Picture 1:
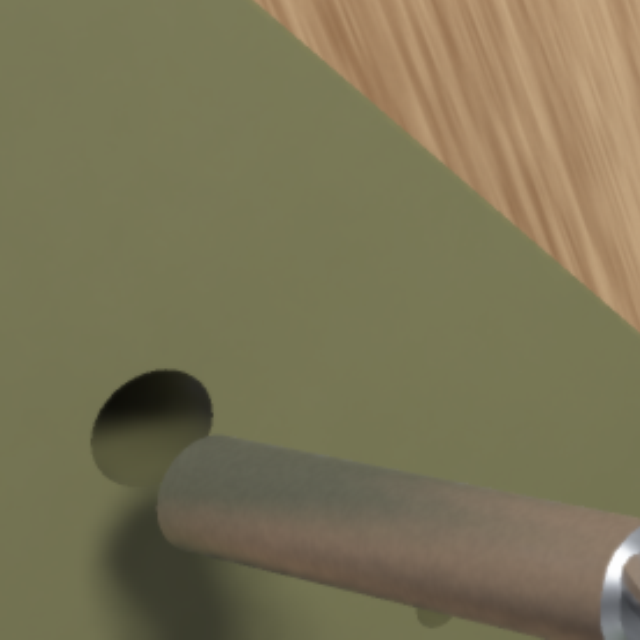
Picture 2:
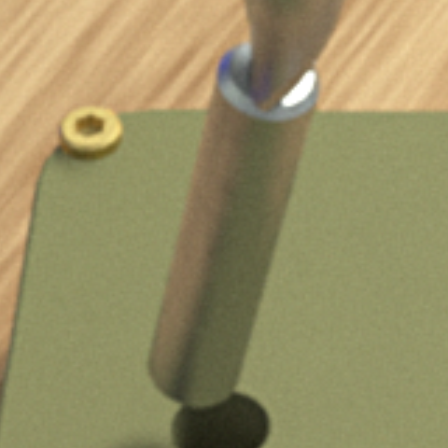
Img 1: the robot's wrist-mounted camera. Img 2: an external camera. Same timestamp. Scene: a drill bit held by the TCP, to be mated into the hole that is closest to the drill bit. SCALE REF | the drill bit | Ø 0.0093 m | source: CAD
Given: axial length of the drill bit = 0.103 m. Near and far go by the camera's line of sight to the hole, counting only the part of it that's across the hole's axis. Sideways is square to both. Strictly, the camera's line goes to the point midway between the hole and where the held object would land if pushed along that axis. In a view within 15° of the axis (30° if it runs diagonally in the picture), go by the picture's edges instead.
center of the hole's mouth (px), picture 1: (153, 428)
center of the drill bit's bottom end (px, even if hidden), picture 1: (199, 491)
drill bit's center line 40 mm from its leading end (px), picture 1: (582, 576)
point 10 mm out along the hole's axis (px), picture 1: (208, 464)
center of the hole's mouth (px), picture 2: (220, 427)
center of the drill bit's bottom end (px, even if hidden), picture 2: (192, 373)
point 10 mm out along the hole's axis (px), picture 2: (213, 360)
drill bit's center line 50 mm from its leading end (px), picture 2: (277, 46)
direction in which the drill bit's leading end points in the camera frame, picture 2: [-0.12, 0.56, 0.82]
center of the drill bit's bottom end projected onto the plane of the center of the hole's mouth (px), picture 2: (199, 436)
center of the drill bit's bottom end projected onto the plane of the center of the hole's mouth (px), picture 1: (147, 456)
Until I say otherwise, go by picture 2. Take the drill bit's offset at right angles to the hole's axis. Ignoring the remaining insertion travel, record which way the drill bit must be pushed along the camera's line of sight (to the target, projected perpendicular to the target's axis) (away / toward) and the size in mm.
Away, 0.9 mm
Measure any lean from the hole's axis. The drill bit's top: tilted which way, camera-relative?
Toward the camera.
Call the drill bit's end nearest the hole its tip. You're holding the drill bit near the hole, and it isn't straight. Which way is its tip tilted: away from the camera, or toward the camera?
away
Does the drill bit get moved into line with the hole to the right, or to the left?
right
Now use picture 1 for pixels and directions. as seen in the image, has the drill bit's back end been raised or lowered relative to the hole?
it's been raised.
